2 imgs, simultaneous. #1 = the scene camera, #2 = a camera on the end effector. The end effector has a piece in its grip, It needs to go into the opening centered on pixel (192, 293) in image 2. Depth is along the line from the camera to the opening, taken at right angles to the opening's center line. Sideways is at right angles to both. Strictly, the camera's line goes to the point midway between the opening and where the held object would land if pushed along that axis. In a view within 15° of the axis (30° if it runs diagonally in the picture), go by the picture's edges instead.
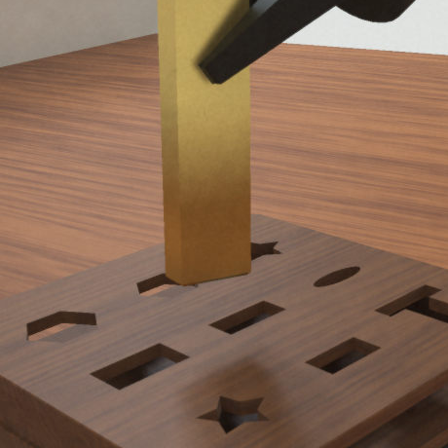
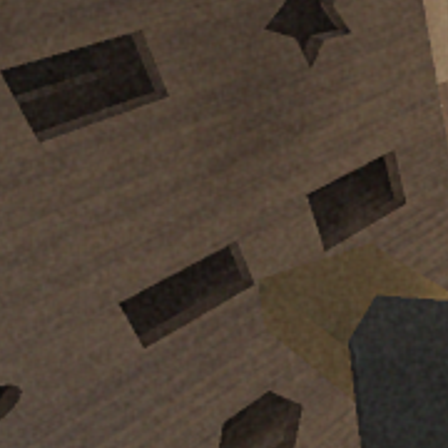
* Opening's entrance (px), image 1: (247, 316)
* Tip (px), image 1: (208, 277)
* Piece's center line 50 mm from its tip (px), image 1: (205, 118)
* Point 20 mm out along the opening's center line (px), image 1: (243, 261)
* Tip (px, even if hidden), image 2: (316, 282)
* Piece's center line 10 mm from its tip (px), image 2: (345, 302)
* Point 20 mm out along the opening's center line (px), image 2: (252, 327)
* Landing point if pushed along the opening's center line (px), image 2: (256, 252)
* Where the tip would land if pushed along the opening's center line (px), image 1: (214, 333)
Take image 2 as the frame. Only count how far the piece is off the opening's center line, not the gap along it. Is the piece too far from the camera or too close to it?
Too far from the camera, by 7 mm.
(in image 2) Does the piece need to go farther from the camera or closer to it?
Closer to the camera, by 7 mm.
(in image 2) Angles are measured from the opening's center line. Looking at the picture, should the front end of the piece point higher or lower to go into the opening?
lower
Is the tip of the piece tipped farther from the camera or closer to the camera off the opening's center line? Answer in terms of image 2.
Farther
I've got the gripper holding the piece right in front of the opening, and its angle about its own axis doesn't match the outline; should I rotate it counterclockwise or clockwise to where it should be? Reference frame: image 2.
Rotate it 10° counterclockwise.
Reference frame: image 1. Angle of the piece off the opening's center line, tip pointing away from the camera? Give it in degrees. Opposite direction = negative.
-5
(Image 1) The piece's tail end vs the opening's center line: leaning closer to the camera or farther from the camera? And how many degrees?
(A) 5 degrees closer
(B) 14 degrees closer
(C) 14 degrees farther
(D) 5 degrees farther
D
